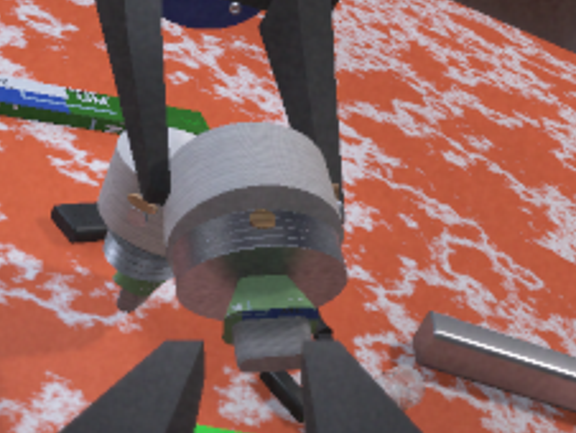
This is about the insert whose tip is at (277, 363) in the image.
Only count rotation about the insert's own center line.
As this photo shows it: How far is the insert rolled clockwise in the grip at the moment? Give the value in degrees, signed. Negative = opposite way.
-19
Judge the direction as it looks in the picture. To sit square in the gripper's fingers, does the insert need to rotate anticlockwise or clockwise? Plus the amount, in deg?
19 deg clockwise
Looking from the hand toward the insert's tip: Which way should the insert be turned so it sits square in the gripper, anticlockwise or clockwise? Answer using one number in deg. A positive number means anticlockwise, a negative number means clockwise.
+19
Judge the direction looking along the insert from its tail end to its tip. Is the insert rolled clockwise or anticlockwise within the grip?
Clockwise
